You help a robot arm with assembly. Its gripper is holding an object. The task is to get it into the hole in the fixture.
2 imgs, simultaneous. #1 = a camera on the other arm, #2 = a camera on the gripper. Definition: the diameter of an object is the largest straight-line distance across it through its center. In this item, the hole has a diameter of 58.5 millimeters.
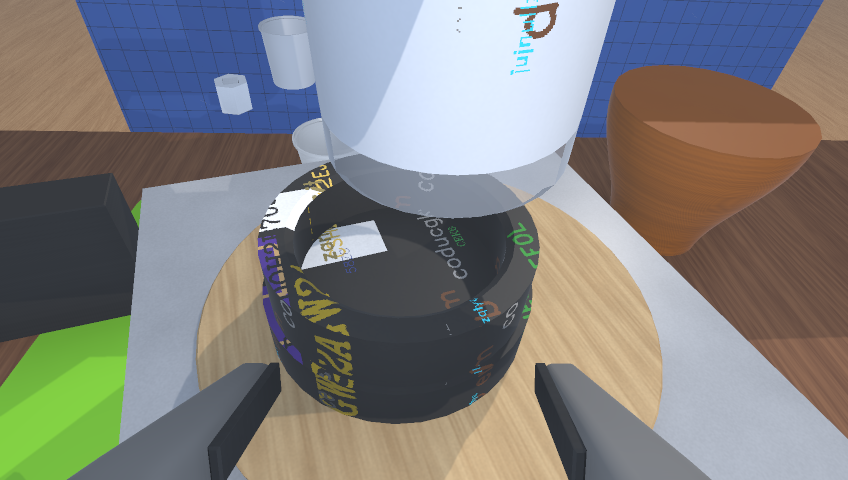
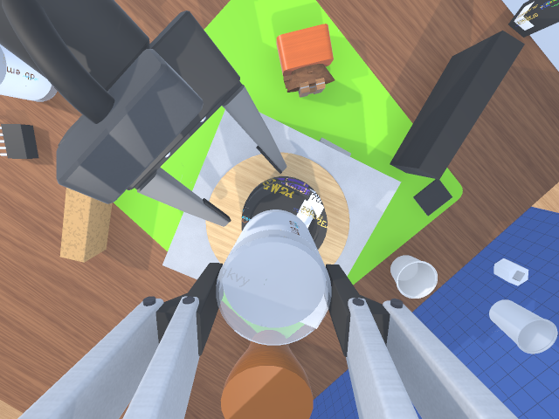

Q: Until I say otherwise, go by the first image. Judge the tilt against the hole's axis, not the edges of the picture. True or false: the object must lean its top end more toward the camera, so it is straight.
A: False
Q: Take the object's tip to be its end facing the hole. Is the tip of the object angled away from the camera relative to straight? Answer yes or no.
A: yes
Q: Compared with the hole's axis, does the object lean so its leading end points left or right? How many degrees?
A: right, 2°
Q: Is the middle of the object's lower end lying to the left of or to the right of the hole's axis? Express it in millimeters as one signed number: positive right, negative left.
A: 10.2
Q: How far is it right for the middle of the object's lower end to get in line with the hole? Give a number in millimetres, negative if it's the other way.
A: -10.2
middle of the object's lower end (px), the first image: (447, 141)
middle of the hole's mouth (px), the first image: (401, 226)
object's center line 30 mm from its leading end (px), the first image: (454, 9)
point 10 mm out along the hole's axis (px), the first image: (402, 197)
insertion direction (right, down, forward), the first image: [-0.06, 0.73, 0.68]
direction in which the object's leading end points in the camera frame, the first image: [-0.01, 0.69, 0.72]
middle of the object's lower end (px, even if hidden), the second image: (275, 244)
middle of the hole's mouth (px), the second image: (284, 225)
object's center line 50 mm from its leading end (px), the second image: (274, 268)
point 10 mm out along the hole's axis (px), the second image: (284, 229)
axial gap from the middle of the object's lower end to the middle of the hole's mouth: 27.6 mm
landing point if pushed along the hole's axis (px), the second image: (275, 233)
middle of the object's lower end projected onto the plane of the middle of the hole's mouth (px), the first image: (438, 228)
